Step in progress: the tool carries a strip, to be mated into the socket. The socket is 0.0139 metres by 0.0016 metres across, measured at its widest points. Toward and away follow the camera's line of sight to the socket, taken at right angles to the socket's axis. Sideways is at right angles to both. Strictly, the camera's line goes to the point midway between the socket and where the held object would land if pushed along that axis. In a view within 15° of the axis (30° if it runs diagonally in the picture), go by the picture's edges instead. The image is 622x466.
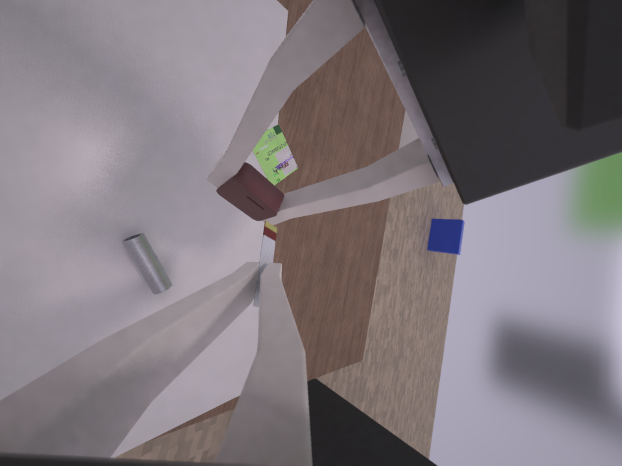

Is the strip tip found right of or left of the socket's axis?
Right
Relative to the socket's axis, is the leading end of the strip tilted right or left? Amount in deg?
Left, 14.2°
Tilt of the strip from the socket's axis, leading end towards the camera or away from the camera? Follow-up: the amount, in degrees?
Towards, 1.8°
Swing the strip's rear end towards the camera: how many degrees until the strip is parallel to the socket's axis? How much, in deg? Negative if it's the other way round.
1.8
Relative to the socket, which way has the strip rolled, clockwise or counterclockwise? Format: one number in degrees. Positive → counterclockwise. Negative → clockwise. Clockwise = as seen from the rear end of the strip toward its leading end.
-14.8
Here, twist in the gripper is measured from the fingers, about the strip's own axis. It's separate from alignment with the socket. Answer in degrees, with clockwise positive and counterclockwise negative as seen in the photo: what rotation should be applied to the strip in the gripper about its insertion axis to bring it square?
+27.5°
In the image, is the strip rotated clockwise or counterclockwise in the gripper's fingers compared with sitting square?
counterclockwise
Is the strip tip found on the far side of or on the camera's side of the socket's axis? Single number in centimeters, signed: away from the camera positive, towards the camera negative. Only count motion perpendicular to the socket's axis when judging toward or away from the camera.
0.74
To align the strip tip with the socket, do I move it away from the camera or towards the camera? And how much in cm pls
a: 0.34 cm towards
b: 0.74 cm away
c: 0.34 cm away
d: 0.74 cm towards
d
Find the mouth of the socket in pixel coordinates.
(255, 203)
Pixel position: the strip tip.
(271, 224)
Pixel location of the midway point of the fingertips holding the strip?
(263, 275)
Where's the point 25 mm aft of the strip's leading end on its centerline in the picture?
(266, 259)
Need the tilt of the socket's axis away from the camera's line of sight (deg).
59.9°
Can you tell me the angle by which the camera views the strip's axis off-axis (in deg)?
66.3°
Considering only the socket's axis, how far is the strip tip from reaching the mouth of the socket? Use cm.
0.57 cm
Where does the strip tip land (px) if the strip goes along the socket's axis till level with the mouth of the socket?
(274, 217)
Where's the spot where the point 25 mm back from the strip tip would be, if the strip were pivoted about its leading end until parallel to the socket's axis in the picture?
(257, 256)
